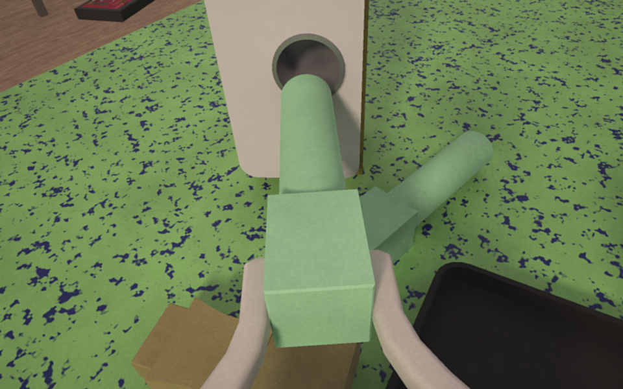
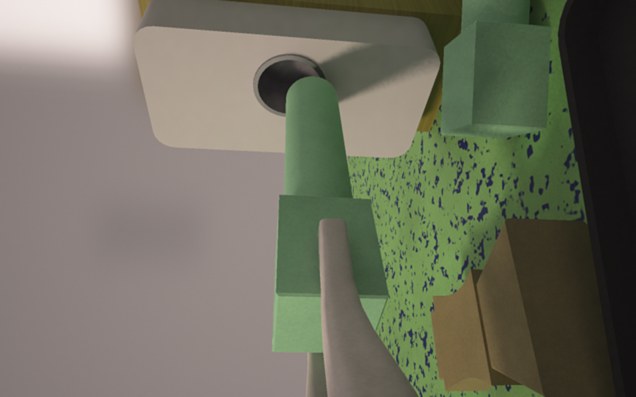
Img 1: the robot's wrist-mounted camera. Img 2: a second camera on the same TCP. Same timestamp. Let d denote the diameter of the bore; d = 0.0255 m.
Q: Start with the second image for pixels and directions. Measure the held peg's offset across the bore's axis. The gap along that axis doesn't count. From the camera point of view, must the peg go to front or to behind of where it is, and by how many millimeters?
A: To front, 2 mm

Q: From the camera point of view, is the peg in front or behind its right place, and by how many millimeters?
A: Behind, 2 mm

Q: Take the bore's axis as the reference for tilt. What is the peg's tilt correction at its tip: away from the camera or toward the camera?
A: The tip needs 7° toward the camera.

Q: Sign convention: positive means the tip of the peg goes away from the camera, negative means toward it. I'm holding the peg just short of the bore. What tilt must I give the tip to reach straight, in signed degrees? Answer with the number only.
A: -7

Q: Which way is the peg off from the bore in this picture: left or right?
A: right

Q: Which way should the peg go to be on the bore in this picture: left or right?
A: left

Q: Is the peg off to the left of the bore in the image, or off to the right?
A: It's off to the right.
